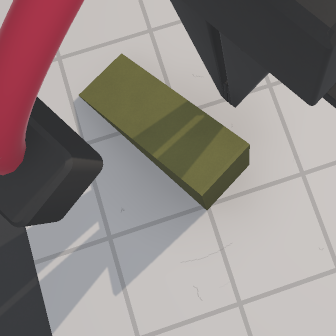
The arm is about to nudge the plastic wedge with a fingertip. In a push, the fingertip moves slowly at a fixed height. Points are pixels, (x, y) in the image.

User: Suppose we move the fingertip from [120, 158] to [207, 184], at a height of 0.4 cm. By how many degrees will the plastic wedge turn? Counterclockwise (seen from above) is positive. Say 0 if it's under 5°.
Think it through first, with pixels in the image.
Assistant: In the image, it goes mostly right.
The center of mass is at [179, 139]. Projected to the push's height, it's at [180, 144].
The push's line passes below the center of mass.
Pushing right, below the center of mass, turns it counterclockwise.
Answer: 10
